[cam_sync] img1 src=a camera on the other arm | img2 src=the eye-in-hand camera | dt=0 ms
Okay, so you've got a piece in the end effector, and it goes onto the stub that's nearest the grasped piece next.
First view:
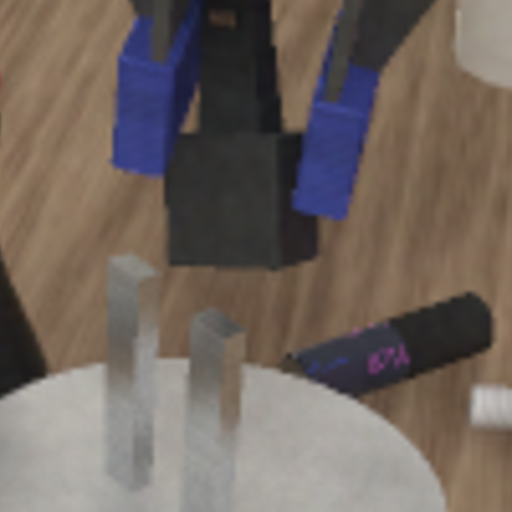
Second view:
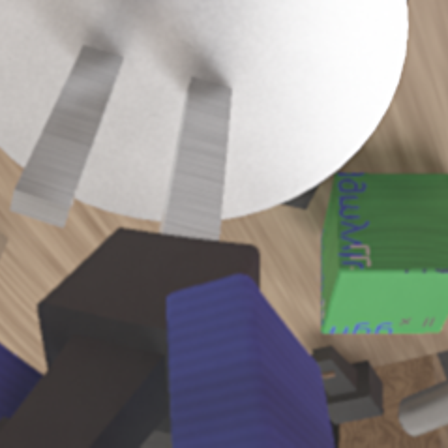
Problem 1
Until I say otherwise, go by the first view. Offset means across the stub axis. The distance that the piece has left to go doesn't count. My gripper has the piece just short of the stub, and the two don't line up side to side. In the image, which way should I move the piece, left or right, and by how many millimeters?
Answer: Left, 3 mm
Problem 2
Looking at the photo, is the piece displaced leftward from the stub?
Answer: No
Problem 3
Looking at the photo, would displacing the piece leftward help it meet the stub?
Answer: Yes
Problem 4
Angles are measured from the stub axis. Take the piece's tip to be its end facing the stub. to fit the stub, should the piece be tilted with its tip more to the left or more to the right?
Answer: left
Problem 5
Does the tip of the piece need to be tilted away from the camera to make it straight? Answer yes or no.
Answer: yes
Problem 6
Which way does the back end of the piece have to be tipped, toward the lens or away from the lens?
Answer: Toward the lens
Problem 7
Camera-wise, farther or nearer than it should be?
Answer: Farther
